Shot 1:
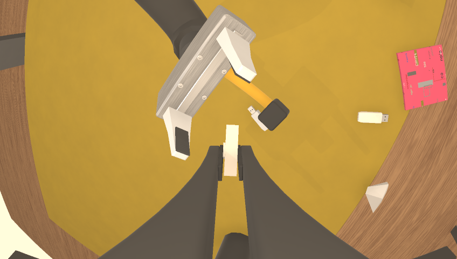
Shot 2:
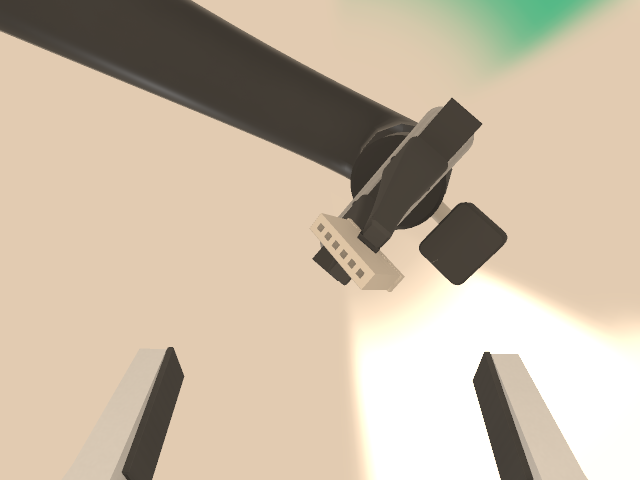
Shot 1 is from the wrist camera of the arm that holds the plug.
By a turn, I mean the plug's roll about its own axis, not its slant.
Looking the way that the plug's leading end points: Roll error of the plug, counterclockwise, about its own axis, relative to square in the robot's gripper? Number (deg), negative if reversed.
-3
